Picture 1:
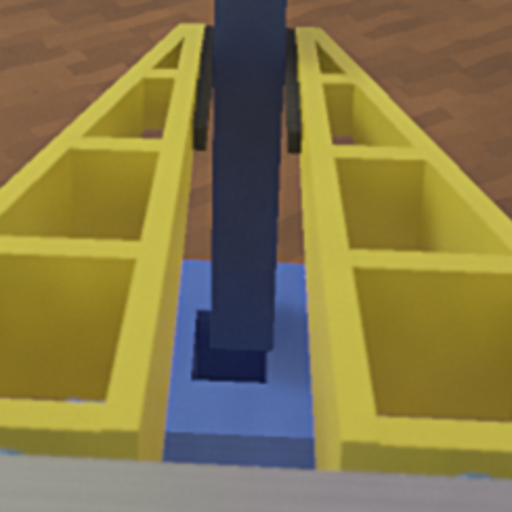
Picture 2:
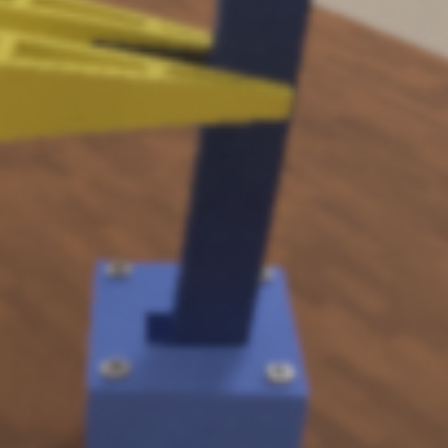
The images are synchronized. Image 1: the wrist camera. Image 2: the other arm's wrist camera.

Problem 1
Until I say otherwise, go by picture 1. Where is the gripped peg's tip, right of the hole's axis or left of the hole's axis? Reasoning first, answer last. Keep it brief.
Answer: Tip at (242, 325), hole at (230, 345)
Gap along the axis ≈ 0.7 mm
Pushed straight in, it lands at (242, 328)
Its miss has a component of 11.4 px right
Scale that way ≈ 5.34 px/mm
Offset = 11.4 / 5.34 = 2.1 mm
=> right
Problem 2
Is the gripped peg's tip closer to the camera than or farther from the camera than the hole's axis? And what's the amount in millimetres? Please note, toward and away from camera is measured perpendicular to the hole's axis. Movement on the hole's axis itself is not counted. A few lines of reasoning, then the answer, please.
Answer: Picture 1: tip at (242, 325), hole at (230, 345)
Picture 2: tip at (208, 332), hole at (187, 328)
Let g be the gap along the axis, d the offset away from picture 1's camera, and s the offset to the right in picture 1
s ≈ 2.1 mm
In picture 1 it looks 3.5 mm out along the axis: 0.72 g + 0.7 d - 0.01 s = 3.5
In picture 2 it looks 4.6 mm across the axis (right is positive): 1.0 d + 0.09 s = 4.6
Solving: g = 0.6 mm, d = 4.4 mm
=> farther, 4.4 mm
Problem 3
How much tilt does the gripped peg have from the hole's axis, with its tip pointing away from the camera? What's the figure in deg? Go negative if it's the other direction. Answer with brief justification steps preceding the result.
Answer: Tip at (242, 325)
50 mm back along its center line: (248, 88)
If it were straight, that would be at (246, 98)
The difference has a component of 11.1 px farther from the camera
At about 3.04 px/mm, that's 11.1 / 3.04 = 3.7 mm
Its back end leans asin(3.7 / 50) = 4° that way, so its tip points closer to the camera
=> -4
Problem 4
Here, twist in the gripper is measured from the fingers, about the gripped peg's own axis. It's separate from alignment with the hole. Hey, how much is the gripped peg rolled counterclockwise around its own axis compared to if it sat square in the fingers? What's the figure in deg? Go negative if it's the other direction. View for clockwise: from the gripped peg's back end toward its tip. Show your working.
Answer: Across its tip, its midline runs from (217, 324) to (266, 326)
Square in the fingers, that would run from (217, 324) to (266, 326)
So it's rolled about 0°
=> 0
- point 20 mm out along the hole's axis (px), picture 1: (231, 259)
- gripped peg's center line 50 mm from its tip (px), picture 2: (245, 113)
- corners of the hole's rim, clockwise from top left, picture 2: (145, 310), (227, 313), (231, 348), (145, 345)
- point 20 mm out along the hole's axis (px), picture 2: (193, 246)
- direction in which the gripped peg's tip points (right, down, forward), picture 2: [-0.10, 0.83, 0.56]
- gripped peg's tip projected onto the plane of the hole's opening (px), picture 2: (208, 334)
